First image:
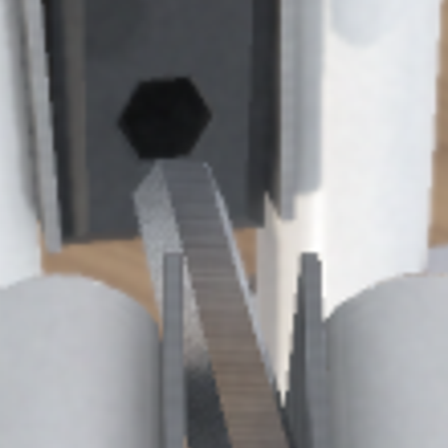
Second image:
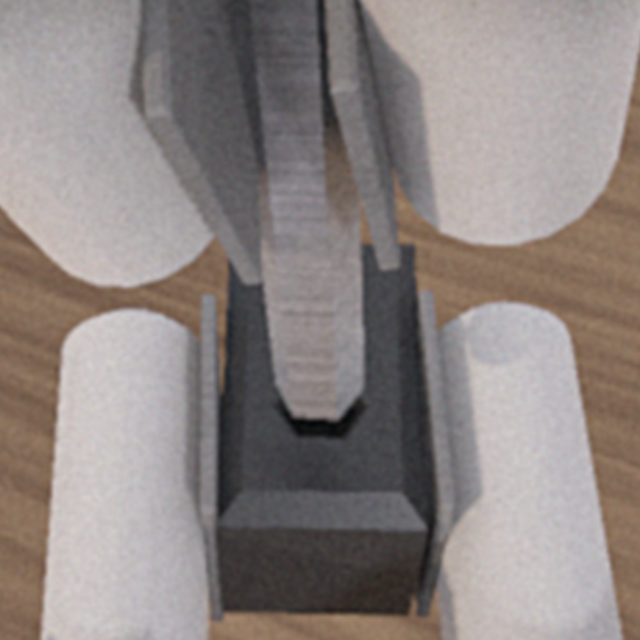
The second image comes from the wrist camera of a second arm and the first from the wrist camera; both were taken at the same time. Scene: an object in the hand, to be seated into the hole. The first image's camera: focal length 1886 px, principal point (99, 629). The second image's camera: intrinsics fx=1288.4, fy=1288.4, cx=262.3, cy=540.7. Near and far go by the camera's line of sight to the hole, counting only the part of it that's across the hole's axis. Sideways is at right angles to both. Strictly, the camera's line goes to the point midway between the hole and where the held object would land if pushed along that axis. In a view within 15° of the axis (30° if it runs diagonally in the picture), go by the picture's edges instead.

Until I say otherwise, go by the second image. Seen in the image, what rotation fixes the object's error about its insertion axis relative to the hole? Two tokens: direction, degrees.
anticlockwise 6
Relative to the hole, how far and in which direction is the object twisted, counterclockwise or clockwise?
It's twisted 6° clockwise.
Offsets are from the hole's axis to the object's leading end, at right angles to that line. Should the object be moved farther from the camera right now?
Yes
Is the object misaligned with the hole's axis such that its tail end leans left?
yes
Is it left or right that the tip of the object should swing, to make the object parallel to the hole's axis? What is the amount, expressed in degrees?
left, 4°
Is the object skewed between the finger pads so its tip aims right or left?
left
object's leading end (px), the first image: (177, 194)
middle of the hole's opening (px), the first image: (166, 122)
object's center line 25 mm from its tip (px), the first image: (229, 394)
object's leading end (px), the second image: (319, 388)
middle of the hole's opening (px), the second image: (321, 401)
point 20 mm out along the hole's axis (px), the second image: (331, 208)
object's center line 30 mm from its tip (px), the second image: (293, 27)
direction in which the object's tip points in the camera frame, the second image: [0.08, 0.49, 0.87]
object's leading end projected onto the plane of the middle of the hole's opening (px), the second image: (317, 432)
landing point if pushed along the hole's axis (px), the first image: (162, 159)
